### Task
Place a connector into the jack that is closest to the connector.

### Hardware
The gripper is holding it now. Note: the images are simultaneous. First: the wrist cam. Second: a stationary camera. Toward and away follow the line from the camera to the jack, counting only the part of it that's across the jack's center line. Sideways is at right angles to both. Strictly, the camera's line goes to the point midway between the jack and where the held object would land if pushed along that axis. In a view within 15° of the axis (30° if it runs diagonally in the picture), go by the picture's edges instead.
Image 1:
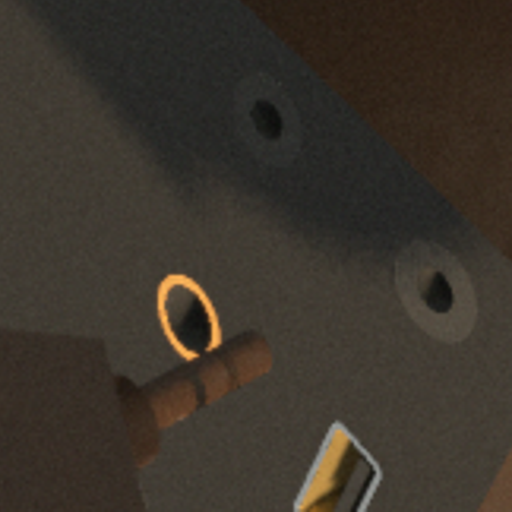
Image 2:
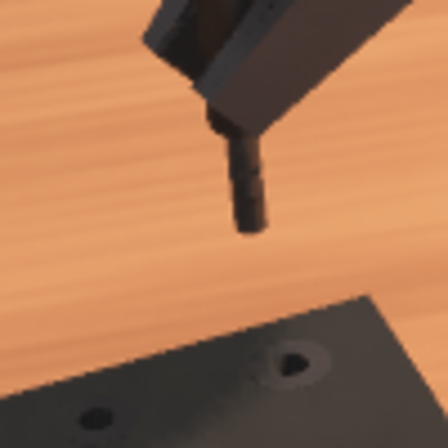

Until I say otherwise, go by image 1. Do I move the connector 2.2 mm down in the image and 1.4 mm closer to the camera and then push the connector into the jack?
Yes. It's already straight, so go ahead.
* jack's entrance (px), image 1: [435, 290]
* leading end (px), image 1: [260, 349]
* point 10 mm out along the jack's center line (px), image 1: [356, 331]
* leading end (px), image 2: [251, 229]
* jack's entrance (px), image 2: [290, 364]
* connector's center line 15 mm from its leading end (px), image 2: [239, 111]
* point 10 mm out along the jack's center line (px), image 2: [281, 288]
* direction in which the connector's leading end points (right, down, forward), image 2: [0.07, 0.80, 0.59]
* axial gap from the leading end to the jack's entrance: 18.7 mm
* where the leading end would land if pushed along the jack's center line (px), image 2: [268, 373]
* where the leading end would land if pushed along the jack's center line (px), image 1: [412, 270]
